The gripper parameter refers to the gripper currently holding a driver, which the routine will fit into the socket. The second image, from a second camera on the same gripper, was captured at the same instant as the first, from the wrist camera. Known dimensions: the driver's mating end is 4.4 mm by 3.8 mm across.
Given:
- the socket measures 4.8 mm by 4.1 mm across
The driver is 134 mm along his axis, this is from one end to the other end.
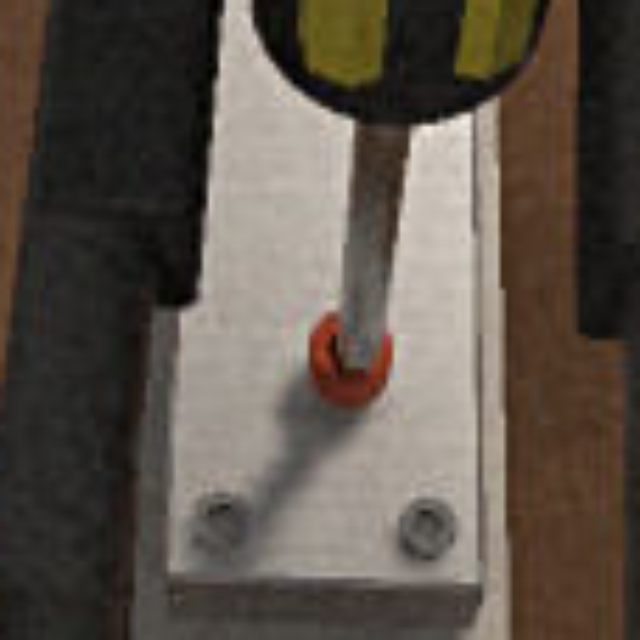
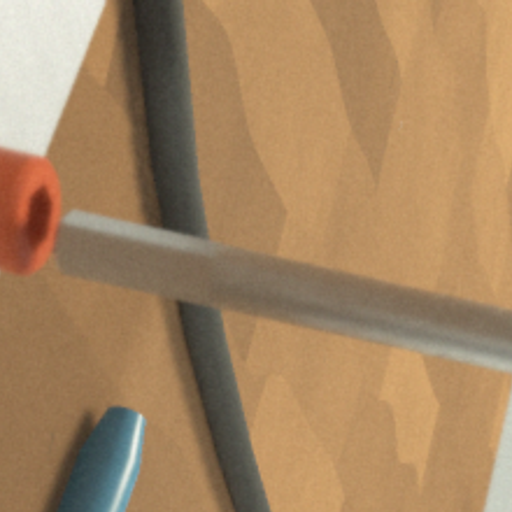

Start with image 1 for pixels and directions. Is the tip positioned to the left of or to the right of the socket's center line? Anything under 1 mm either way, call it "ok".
ok
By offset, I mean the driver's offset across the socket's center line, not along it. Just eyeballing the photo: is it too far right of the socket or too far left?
It's too far right.
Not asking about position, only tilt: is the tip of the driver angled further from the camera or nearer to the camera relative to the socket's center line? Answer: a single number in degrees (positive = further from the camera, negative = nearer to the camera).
0
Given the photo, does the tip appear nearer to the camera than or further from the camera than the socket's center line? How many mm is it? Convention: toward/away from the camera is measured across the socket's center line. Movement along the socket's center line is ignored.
0.9 mm nearer
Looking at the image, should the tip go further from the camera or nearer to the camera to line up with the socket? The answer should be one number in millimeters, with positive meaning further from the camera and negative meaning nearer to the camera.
0.9
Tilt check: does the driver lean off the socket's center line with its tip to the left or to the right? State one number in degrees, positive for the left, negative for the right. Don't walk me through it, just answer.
0
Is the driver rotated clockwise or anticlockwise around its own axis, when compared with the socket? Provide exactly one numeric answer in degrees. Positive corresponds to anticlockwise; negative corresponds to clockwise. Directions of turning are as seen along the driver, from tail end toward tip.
-3
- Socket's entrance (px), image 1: (351, 346)
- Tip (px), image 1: (358, 350)
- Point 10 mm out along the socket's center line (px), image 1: (354, 310)
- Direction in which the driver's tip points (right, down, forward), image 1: [0.05, 0.43, 0.90]
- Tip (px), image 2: (63, 241)
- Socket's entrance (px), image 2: (38, 217)
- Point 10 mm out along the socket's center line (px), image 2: (196, 253)
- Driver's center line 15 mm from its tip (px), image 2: (295, 293)
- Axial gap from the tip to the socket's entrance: 1.7 mm
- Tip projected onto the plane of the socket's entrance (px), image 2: (36, 235)
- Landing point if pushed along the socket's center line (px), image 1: (358, 356)
